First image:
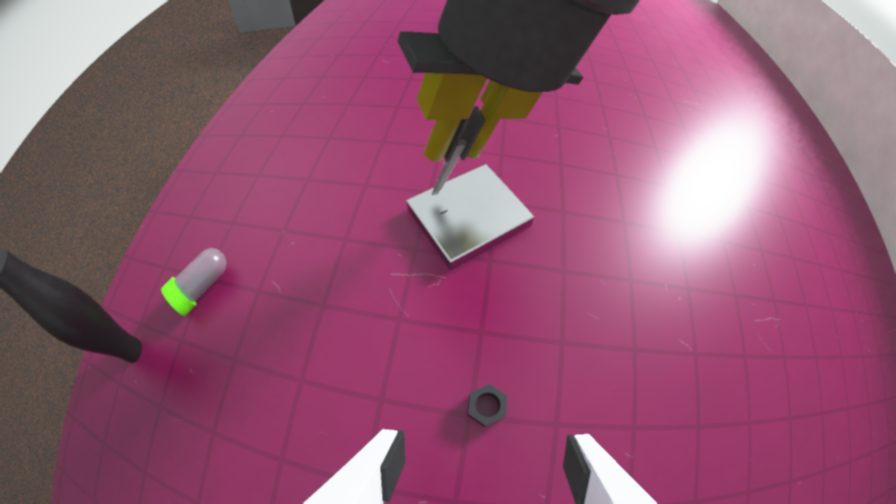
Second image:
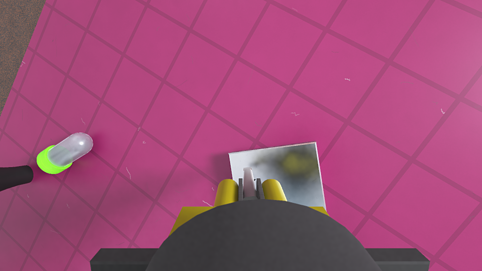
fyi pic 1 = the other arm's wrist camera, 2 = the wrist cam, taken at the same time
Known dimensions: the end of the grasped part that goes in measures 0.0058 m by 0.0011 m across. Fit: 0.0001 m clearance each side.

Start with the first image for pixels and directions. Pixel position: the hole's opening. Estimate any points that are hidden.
(443, 212)
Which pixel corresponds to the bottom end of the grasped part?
(435, 194)
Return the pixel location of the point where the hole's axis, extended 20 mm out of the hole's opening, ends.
(443, 192)
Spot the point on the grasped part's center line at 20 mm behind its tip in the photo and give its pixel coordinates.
(444, 174)
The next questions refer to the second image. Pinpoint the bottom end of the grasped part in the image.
(247, 168)
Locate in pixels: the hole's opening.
(252, 180)
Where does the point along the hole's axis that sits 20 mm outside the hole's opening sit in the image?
(245, 187)
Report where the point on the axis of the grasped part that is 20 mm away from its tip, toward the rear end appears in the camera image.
(248, 178)
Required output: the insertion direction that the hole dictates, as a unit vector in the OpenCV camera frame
[0.26, -0.04, 0.97]
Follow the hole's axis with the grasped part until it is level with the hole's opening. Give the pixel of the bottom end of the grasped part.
(249, 166)
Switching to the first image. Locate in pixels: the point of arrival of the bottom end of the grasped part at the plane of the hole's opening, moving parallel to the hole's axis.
(435, 201)
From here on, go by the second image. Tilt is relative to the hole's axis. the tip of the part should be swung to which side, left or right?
right
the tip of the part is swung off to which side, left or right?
left
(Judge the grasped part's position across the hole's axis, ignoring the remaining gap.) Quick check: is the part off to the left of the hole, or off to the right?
It's off to the left.
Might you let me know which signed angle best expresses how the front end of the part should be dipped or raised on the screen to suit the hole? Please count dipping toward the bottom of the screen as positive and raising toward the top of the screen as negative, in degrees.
+9°
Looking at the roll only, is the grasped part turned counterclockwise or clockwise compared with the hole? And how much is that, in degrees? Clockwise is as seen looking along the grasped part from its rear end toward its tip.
Unclear from this view: somewhere between 24° clockwise and 7° counterclockwise. I'd look again from closer, or from another side.
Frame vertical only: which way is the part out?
Toward the top
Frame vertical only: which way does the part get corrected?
Toward the bottom
